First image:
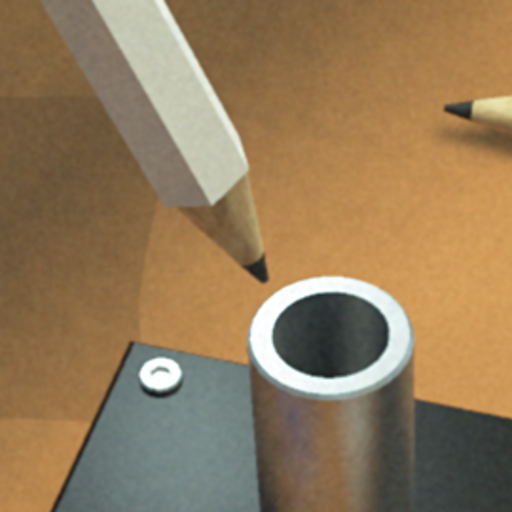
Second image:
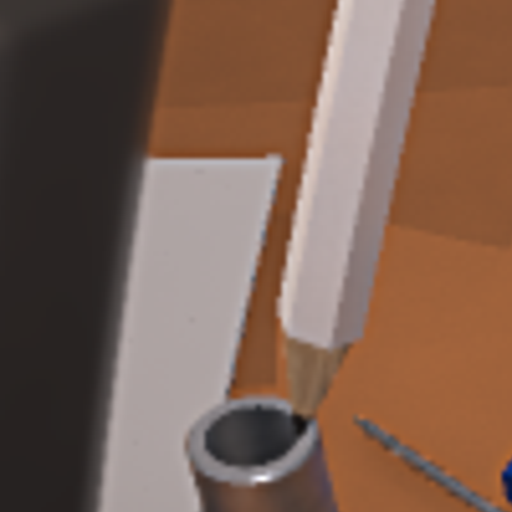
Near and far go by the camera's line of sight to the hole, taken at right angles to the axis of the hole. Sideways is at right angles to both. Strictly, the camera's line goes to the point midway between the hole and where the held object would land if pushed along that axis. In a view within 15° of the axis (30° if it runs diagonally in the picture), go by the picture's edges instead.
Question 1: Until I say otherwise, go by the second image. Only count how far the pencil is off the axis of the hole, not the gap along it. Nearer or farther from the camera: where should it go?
farther
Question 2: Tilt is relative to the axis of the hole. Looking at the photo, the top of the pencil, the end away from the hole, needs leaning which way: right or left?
left
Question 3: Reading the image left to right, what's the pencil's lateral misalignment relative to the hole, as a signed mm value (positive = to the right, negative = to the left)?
+4.8 mm
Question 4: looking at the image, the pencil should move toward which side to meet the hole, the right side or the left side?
the left side
